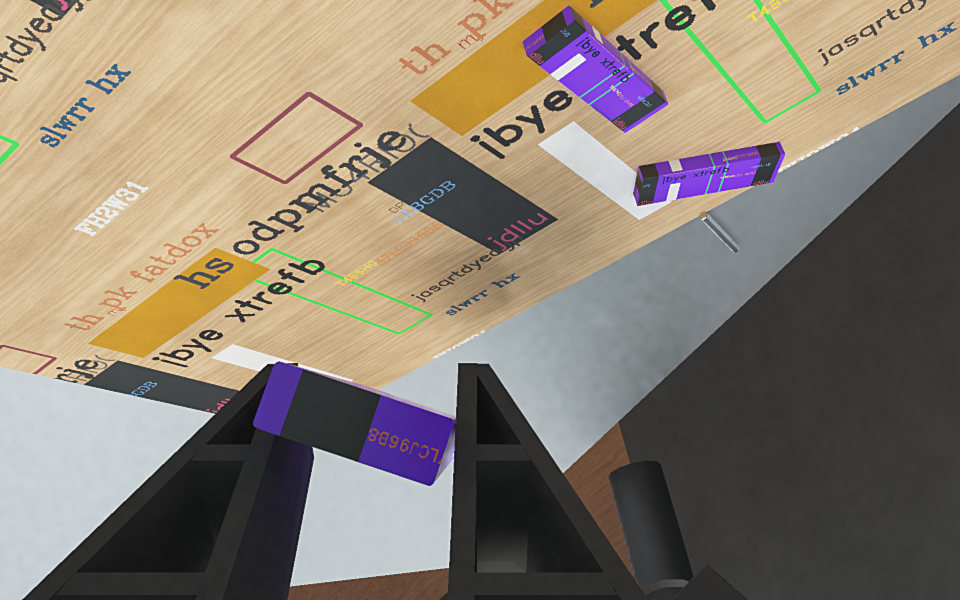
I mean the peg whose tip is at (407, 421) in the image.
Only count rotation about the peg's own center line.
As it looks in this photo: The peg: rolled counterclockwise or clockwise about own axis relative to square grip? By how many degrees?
Clockwise, 18.3 degrees

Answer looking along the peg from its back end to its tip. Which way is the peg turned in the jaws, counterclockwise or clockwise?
Clockwise

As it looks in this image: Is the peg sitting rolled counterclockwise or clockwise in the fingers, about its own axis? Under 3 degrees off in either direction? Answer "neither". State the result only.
Clockwise
